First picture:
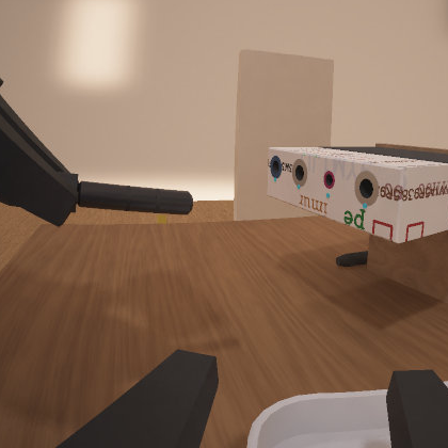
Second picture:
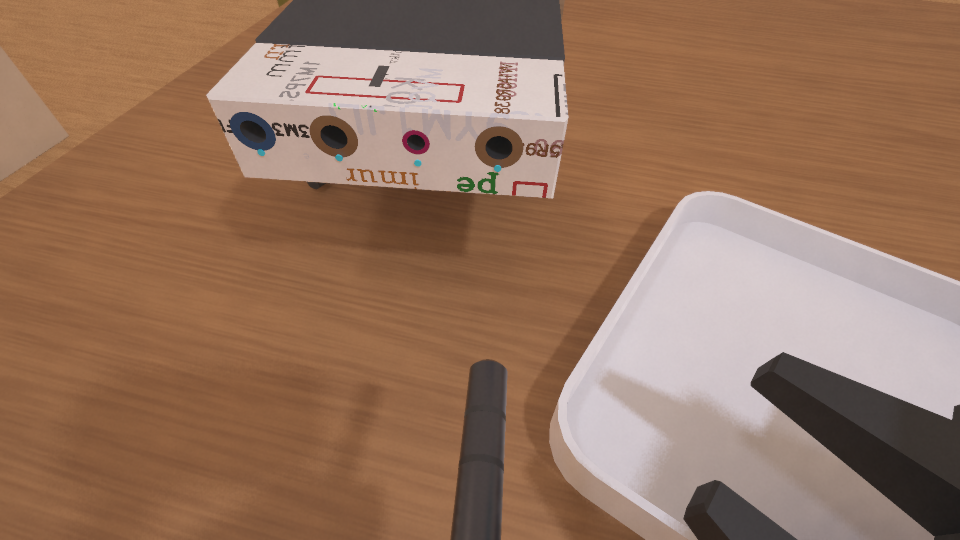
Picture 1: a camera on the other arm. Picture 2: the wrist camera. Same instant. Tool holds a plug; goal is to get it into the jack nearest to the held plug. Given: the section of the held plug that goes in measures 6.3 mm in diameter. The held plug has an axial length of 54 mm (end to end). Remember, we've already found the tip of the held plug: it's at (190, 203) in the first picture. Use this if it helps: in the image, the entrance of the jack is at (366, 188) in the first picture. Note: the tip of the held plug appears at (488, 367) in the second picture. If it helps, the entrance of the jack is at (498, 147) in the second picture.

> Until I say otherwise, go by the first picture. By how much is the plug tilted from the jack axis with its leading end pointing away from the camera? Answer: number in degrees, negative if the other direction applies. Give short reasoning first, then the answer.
If it were straight, the plug would be seen about 74° from end-on
It's seen about 73° from end-on
Its rear end leans 74 - 73 = 1° nearer to the camera, so its leading end points further from the camera
Answer: 1

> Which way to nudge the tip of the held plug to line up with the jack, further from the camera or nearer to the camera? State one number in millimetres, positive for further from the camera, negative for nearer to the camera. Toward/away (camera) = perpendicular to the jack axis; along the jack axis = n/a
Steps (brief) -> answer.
The first picture: leading end at (190, 203), jack at (366, 188)
The second picture: leading end at (488, 367), jack at (498, 147)
Let g be the gap along the axis, d the offset away from the first picture's camera, and s the offset downward in the first picture
s ≈ 0.3 mm
In the first picture it looks 45.4 mm out along the axis: 0.73 g + 0.68 d = 45.4
In the second picture it looks 1.6 mm across the axis (right is positive): -0.97 d + 0.25 s = 1.6
Solving: g = 63.7 mm, d = -1.6 mm
Answer: 1.6

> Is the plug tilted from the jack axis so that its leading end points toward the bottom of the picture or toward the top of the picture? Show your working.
Leading end at (190, 203)
20 mm back along its center line: (115, 197)
If it were straight, that would be at (115, 207)
The difference has a component of 9.7 px toward the top of the picture
At about 4.07 px/mm, that's 9.7 / 4.07 = 2.4 mm
Its rear end leans asin(2.4 / 20) = 7° that way, so its leading end points toward the bottom of the picture
Answer: down
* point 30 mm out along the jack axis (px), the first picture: (295, 194)
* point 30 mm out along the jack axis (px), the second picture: (491, 227)
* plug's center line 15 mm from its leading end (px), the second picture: (482, 454)
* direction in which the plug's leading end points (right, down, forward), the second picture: [0.08, -0.67, 0.74]
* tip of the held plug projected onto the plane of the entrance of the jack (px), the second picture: (505, 148)
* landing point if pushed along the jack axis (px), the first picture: (369, 189)

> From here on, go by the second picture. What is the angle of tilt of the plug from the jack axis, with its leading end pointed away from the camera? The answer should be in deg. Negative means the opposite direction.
7
